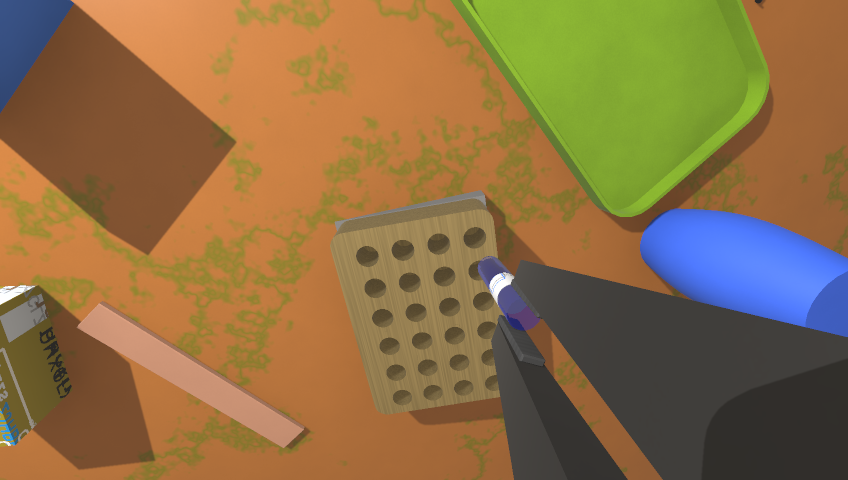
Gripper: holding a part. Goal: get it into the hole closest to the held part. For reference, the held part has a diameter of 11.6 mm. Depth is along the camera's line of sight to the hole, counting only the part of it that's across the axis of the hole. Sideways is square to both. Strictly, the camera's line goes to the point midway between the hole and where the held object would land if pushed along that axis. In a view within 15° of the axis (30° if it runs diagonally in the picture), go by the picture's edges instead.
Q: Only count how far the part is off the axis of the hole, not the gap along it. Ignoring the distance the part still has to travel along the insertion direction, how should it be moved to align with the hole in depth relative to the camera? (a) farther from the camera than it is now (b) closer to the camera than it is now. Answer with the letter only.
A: a
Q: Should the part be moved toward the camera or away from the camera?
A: away from the camera
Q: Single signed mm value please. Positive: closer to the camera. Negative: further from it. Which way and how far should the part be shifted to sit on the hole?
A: -2
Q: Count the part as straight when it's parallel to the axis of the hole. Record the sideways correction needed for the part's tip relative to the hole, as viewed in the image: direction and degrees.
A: Right, 4°
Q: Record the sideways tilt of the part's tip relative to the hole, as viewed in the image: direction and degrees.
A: Left, 4°
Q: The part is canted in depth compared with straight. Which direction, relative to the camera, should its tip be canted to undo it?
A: Toward the camera
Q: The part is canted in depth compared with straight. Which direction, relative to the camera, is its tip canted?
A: Away from the camera
